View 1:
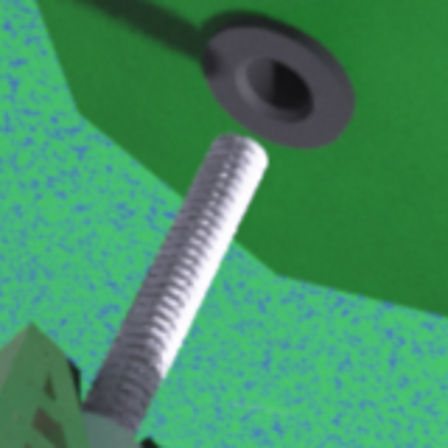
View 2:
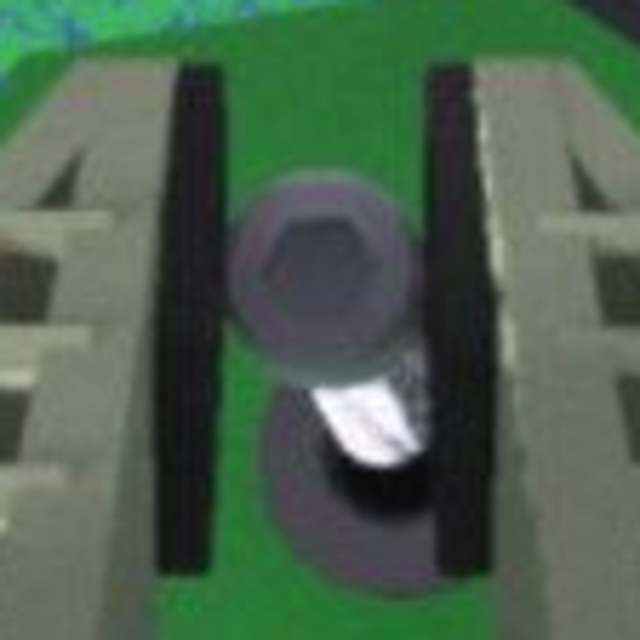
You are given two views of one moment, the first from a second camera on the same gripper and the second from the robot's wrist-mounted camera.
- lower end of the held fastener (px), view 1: (239, 152)
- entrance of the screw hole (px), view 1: (274, 90)
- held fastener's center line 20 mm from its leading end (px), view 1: (168, 298)
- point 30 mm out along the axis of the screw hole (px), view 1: (135, 303)
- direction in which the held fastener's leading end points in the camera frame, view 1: [0.40, -0.79, 0.47]
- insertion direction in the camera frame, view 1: [0.50, -0.77, 0.39]
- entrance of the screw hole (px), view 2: (398, 452)
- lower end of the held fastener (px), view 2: (385, 411)
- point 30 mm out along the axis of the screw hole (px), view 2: (392, 304)
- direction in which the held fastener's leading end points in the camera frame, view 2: [0.09, 0.21, 0.97]
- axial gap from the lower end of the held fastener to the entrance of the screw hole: 9 mm
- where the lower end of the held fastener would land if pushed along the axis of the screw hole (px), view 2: (387, 449)
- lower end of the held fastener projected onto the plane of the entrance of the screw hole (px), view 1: (277, 94)

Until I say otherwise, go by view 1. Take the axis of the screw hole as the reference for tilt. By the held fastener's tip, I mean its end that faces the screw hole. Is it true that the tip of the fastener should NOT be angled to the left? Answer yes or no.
yes

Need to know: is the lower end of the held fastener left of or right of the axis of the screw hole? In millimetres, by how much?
1 mm right

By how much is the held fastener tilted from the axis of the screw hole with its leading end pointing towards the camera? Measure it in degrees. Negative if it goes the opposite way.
-5

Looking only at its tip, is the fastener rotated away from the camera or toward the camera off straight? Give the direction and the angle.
Away from the camera, 5°

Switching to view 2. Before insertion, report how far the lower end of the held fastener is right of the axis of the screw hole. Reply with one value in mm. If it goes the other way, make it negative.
-1

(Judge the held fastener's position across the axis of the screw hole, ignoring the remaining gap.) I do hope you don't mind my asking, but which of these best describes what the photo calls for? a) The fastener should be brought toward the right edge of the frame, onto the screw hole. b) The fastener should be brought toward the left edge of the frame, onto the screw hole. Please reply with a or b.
a

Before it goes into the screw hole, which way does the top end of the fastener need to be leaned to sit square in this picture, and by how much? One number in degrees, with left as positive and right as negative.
-3°

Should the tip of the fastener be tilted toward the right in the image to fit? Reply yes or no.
no
